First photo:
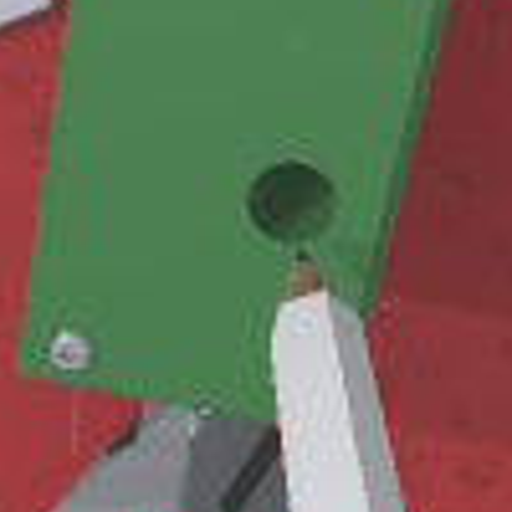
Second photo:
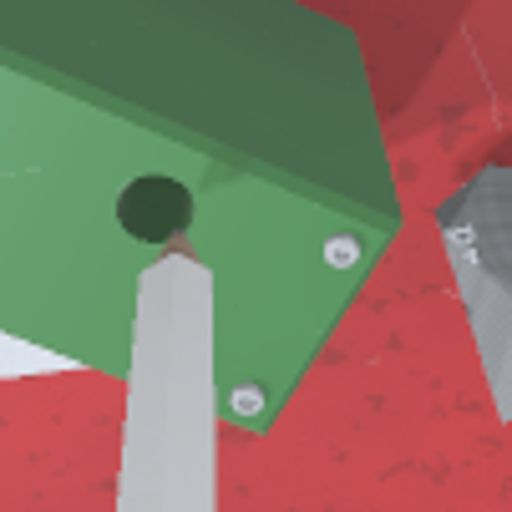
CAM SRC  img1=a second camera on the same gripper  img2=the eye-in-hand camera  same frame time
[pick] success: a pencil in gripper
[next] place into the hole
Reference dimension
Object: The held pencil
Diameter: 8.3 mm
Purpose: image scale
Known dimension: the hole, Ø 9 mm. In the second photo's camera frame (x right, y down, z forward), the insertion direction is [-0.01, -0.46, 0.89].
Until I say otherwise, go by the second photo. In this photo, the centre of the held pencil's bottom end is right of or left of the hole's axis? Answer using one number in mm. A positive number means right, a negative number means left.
+2.7
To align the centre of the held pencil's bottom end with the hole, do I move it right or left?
Left
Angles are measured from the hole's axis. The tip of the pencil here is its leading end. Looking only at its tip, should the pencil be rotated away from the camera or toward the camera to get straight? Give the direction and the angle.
Toward the camera, 9°
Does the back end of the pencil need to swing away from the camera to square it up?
Yes
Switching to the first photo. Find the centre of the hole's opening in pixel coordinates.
x=292, y=203
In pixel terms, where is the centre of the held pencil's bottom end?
x=301, y=253
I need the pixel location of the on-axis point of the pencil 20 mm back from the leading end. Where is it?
x=319, y=353
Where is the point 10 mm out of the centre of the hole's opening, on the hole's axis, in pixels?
x=284, y=251
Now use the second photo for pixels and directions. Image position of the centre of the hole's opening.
x=155, y=209
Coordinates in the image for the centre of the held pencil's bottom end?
x=179, y=230
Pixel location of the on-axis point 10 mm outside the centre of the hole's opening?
x=154, y=255
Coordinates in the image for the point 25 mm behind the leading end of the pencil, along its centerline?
x=175, y=329
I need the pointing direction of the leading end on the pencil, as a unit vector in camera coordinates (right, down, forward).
[0.01, -0.32, 0.95]
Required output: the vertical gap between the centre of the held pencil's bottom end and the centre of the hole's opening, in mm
5.8
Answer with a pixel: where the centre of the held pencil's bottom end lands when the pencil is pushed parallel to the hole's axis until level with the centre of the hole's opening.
x=179, y=204
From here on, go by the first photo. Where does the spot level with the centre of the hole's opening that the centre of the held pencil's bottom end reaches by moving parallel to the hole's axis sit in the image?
x=305, y=226
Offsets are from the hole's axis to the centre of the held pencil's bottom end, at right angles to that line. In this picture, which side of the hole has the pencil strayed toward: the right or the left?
It has strayed toward the right.
